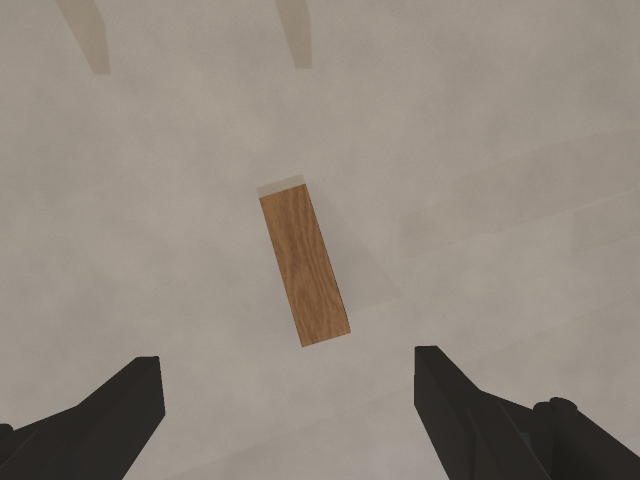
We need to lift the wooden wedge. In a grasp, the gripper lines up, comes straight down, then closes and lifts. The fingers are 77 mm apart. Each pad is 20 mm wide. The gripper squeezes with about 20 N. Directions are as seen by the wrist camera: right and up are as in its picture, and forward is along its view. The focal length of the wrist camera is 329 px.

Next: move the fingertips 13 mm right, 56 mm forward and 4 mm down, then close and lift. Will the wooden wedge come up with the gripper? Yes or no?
Yes
